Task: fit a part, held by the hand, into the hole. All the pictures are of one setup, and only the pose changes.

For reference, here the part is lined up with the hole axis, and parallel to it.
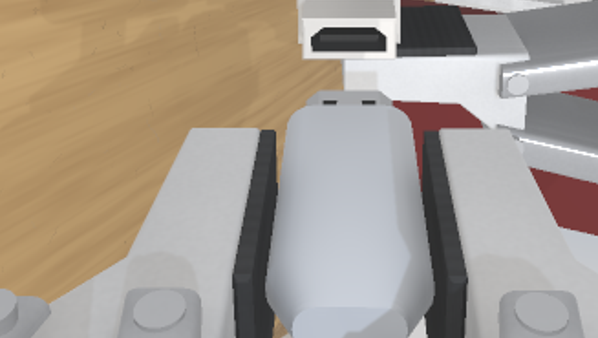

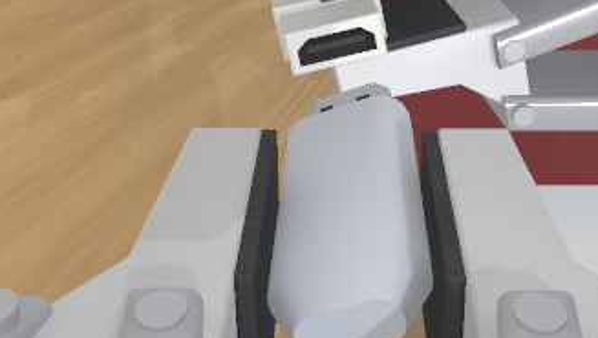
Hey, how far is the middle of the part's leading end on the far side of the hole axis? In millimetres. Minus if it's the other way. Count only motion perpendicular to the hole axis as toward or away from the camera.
2

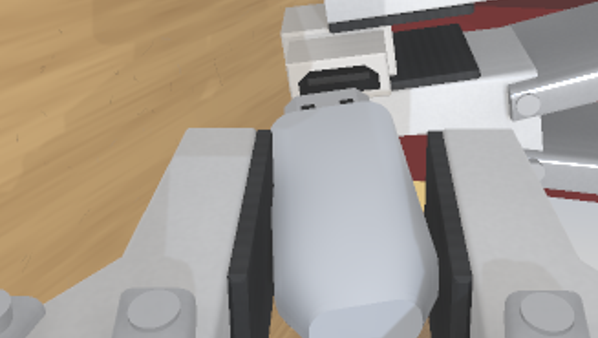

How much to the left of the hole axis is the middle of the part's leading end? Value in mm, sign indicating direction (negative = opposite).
2

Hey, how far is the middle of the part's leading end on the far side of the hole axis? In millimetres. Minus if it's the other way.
-2

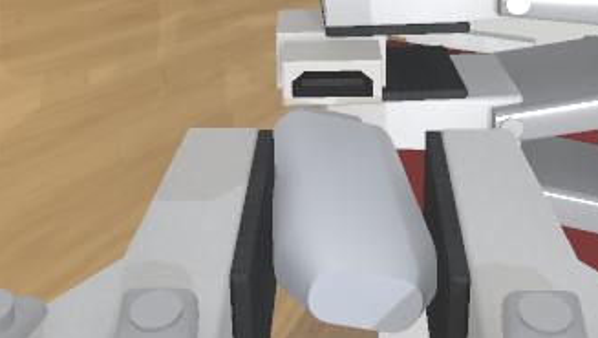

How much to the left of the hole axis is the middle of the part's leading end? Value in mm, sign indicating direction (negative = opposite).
1

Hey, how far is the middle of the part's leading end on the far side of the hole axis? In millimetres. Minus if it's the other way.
1

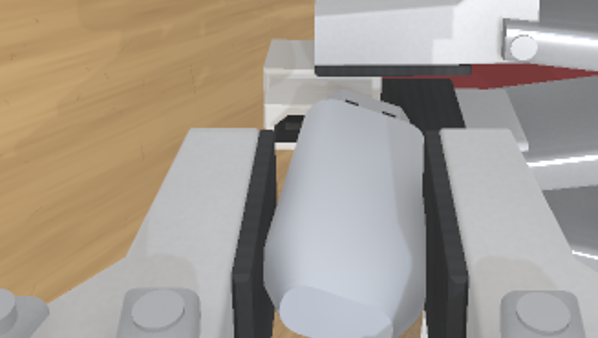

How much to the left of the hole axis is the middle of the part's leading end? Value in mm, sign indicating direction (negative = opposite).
-8

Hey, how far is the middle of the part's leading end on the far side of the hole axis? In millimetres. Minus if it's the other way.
-5

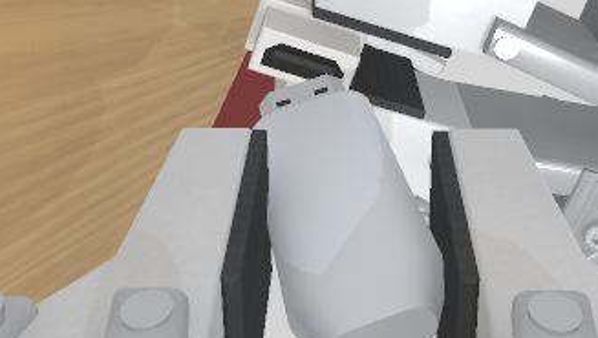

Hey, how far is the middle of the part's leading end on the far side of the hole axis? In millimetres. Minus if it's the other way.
0

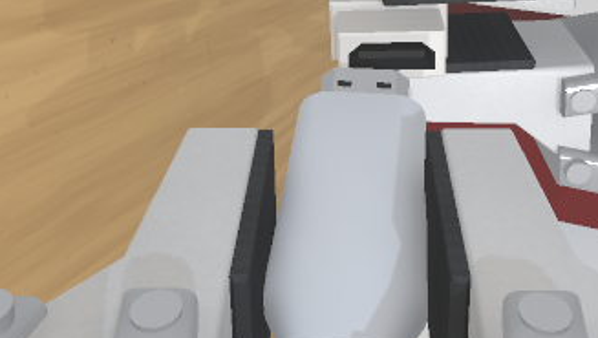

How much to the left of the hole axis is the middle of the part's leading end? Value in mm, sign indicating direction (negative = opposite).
5

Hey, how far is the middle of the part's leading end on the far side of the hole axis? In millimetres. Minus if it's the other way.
1

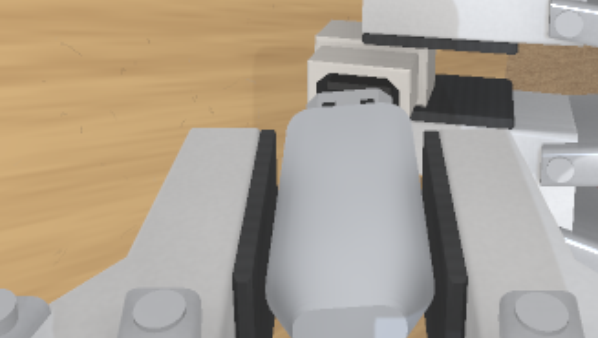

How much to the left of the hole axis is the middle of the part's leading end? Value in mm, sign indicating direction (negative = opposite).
0

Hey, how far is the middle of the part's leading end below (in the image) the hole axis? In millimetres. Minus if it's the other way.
0
